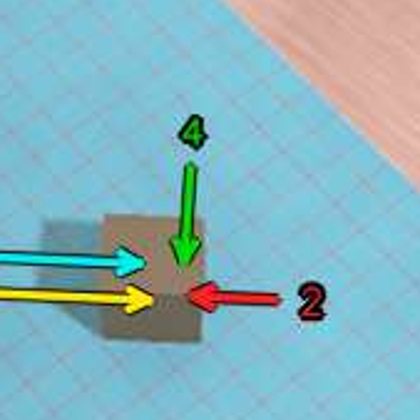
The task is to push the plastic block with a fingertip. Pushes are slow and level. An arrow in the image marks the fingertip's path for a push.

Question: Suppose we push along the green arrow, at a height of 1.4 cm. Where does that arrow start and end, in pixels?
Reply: From (190, 167) to (184, 260)

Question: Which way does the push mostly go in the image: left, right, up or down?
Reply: down

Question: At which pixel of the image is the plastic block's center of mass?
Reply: (153, 280)

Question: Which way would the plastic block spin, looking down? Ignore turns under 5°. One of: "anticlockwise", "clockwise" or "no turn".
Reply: clockwise
